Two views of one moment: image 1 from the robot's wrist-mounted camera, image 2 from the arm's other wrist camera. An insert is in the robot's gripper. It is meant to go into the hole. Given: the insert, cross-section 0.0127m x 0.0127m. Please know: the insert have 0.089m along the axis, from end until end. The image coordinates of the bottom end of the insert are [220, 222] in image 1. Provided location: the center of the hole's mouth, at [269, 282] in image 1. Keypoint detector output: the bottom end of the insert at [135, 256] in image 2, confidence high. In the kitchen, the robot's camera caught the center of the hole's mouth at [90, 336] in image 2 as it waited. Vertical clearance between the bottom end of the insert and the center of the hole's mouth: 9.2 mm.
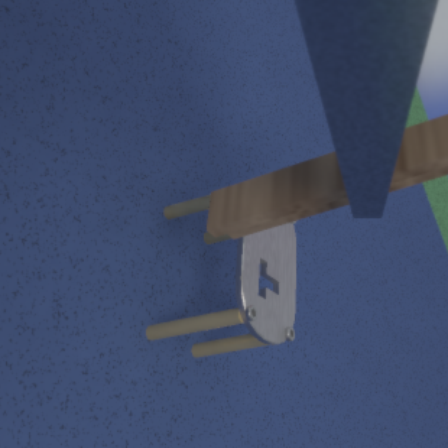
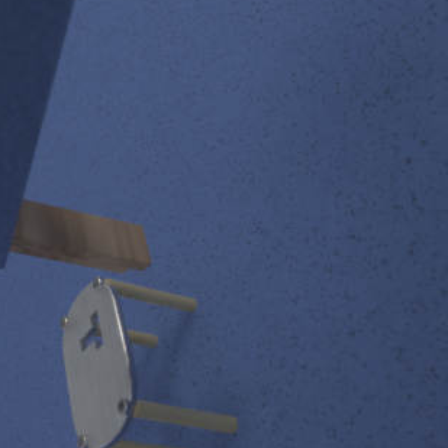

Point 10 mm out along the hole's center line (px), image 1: [295, 276]
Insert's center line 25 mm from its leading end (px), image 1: [299, 197]
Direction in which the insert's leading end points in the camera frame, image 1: [-0.91, 0.29, 0.28]
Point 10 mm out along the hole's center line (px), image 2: [63, 331]
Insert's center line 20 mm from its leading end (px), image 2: [74, 243]
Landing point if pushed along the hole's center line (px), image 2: [162, 263]
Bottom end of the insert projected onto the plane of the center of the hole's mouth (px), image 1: [193, 229]

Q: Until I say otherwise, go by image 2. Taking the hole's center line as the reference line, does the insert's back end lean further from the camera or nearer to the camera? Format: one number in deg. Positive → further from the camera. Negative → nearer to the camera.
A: -2.2

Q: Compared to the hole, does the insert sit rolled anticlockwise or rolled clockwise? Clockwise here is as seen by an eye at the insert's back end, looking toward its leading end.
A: Clockwise

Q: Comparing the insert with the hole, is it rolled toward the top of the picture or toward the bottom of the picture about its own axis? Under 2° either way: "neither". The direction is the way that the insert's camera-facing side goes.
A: Down

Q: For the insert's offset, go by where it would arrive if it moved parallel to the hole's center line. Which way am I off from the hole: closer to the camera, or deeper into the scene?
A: Closer to the camera.

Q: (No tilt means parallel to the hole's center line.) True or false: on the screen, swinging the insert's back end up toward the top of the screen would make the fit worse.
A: False

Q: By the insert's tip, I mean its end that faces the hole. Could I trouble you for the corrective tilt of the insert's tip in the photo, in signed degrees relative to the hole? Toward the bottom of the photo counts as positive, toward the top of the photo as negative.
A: +2.4°
